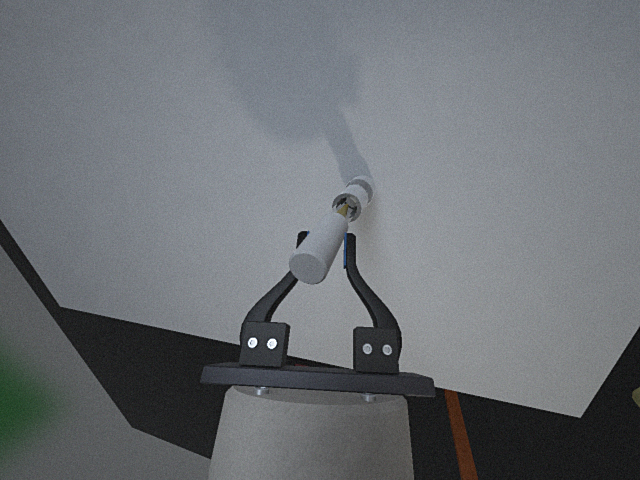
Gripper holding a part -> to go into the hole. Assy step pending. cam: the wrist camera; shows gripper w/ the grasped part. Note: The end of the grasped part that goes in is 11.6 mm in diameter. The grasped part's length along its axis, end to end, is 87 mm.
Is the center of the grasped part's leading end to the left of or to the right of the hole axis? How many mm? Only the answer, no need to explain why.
Right, 0.7 mm
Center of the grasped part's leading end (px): (347, 205)
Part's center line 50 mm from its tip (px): (330, 232)
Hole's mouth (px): (346, 208)
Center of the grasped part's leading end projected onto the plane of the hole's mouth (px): (347, 204)
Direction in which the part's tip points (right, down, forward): [0.27, -0.46, 0.85]

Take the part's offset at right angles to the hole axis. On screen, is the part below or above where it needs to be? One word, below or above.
above

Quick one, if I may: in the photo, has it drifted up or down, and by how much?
Up, 2.6 mm

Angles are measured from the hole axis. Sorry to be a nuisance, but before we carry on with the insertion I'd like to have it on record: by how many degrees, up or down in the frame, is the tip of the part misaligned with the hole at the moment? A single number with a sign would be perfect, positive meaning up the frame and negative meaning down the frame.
+4°
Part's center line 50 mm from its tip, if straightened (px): (329, 226)

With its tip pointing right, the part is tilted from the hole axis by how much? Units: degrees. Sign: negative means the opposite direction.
0
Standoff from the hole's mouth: 0.7 mm
